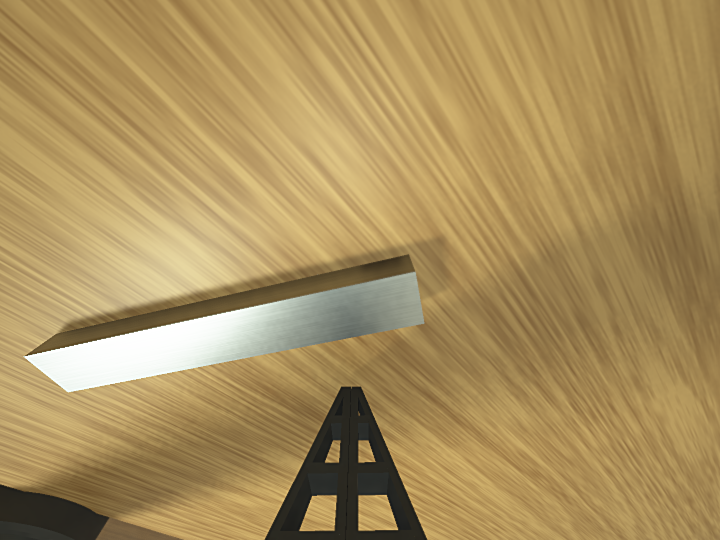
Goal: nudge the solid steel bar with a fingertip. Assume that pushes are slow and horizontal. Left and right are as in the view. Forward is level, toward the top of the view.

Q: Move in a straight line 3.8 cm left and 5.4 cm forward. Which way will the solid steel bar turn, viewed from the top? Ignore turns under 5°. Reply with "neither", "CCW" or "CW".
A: CCW
